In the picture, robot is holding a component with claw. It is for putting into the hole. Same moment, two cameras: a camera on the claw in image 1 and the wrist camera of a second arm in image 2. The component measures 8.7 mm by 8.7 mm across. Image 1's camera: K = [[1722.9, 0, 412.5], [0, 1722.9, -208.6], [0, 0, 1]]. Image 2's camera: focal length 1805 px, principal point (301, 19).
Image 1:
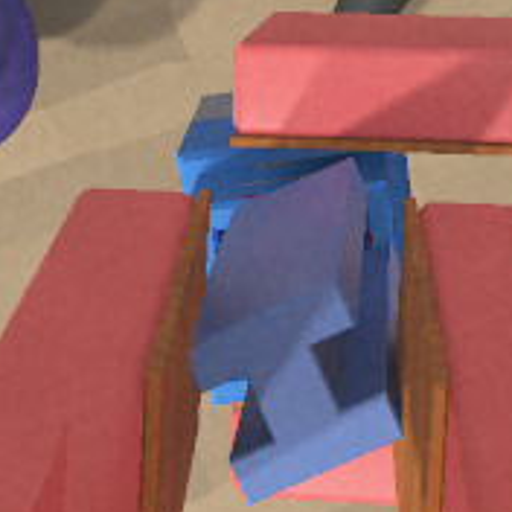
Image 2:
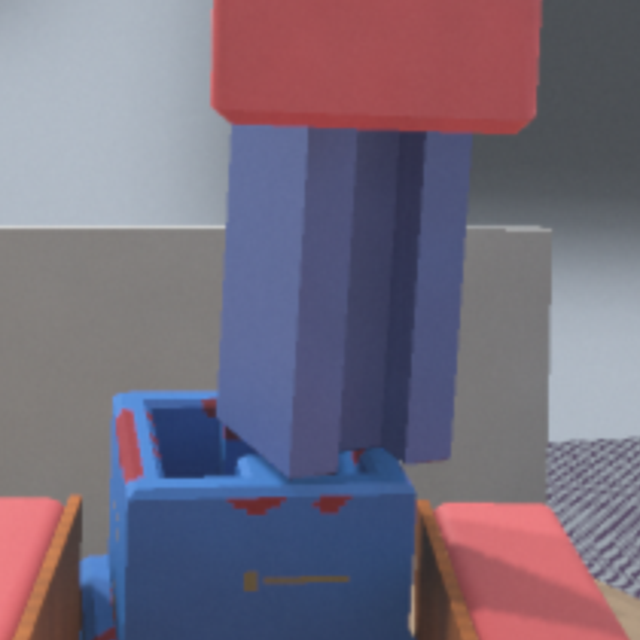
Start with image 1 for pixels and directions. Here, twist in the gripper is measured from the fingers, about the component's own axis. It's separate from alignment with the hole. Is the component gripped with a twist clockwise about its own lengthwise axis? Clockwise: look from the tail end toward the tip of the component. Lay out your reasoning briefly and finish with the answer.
Across its tip, its midline runs from (260, 267) to (378, 214)
Square in the fingers, that would run from (254, 237) to (384, 244)
So it's rolled about 27° counterclockwise
Answer: No
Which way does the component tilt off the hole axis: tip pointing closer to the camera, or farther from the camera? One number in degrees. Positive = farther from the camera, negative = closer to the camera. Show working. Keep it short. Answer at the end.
Tip at (319, 241)
20 mm back along its center line: (302, 336)
If it were straight, that would be at (312, 342)
The difference has a component of 5.1 px closer to the camera
At about 17.86 px/mm, that's 5.1 / 17.86 = 0.3 mm
Its tail end leans asin(0.3 / 20) = 1° that way, so its tip points farther from the camera
Answer: 1
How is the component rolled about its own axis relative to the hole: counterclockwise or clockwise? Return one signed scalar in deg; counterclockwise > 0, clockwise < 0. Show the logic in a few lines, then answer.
Across its tip, its midline runs from (260, 267) to (378, 214)
Matched to the hole, that would run from (255, 249) to (383, 232)
So it's rolled about 17° counterclockwise
Answer: 17
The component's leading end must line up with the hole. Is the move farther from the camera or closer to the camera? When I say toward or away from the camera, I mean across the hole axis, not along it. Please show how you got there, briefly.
Image 1: tip at (319, 241), hole at (299, 294)
Image 2: tip at (330, 440), hole at (255, 434)
Let g be the gap along the axis, d the offset away from image 1's camera, and s the offset to the right in image 1
s ≈ 1.0 mm
In image 1 it looks -3.6 mm out along the axis: 0.3 g + 0.95 d - 0.01 s = -3.6
In image 2 it looks -0.2 mm out along the axis: 0.93 g + 0.03 d - 0.36 s = -0.2
Solving: g = 0.3 mm, d = -3.9 mm
Answer: Farther
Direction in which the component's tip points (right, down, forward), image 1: [-0.01, -0.01, 1.00]
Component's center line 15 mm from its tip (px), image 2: (348, 143)
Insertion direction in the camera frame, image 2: [-0.04, 0.99, 0.14]
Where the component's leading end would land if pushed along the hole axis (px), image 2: (330, 446)
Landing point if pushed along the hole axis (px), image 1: (319, 239)
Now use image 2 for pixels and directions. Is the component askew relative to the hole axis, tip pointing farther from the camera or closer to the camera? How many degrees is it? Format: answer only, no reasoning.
Closer, 2 deg
